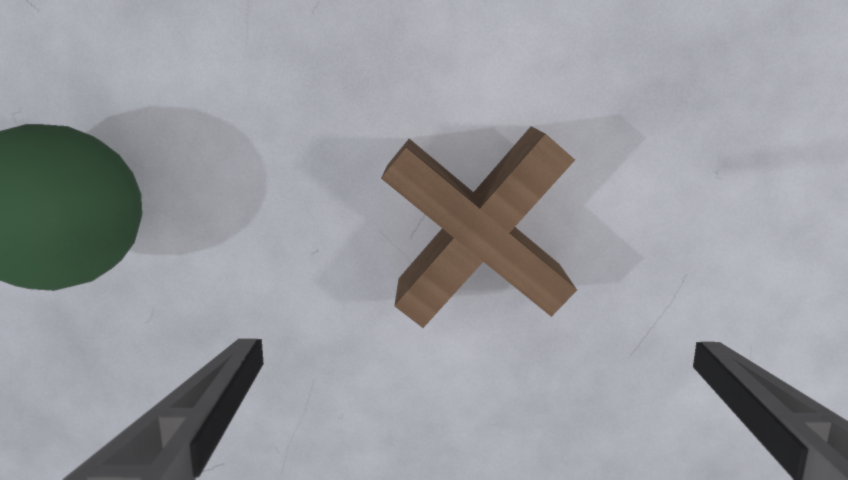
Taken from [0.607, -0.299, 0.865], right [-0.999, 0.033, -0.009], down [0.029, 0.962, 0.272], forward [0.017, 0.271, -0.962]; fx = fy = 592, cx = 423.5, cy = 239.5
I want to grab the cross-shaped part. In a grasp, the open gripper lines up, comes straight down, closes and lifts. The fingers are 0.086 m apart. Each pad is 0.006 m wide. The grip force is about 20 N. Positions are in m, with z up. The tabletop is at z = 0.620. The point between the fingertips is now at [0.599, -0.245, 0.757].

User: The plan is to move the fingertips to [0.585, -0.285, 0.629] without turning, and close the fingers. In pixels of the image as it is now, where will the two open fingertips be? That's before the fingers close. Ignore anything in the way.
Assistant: [376, 108] and [598, 109]

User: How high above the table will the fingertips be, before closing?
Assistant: 0.009 m

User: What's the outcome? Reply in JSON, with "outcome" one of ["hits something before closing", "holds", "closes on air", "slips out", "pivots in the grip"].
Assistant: {"outcome": "closes on air"}

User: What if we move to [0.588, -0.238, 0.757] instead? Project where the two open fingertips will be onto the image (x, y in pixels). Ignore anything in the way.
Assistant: [323, 378] and [749, 382]

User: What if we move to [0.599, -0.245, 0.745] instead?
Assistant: [278, 326] and [670, 328]

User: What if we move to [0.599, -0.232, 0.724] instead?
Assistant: [302, 337] and [634, 339]

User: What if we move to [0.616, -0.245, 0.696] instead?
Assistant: [263, 260] and [550, 262]

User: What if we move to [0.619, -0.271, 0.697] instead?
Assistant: [240, 176] and [540, 177]

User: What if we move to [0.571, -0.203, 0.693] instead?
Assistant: [417, 377] and [685, 378]

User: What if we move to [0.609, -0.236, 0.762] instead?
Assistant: [211, 405] and [652, 409]
